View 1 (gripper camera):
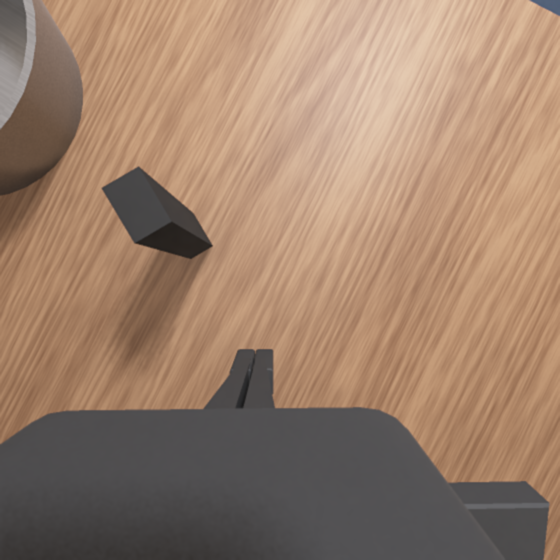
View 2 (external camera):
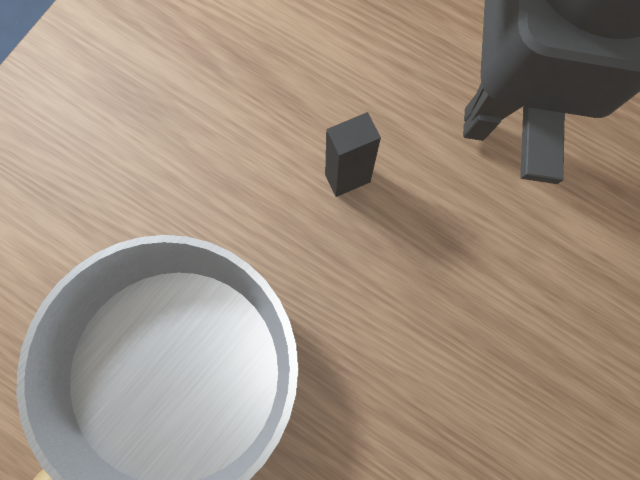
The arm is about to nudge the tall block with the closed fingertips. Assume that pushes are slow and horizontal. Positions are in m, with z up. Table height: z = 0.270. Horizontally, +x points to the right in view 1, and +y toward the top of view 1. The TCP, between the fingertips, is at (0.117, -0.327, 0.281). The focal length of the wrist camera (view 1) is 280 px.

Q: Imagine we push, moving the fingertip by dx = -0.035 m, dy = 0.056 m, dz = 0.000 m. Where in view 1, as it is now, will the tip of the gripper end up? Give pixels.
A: (186, 249)

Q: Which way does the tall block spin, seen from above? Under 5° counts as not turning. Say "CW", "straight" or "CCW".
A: CW

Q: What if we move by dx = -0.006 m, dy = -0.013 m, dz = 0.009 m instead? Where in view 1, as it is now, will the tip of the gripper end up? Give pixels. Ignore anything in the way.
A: (241, 394)

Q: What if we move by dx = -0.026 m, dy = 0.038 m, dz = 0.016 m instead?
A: (194, 285)

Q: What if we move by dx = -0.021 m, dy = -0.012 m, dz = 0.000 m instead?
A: (214, 383)
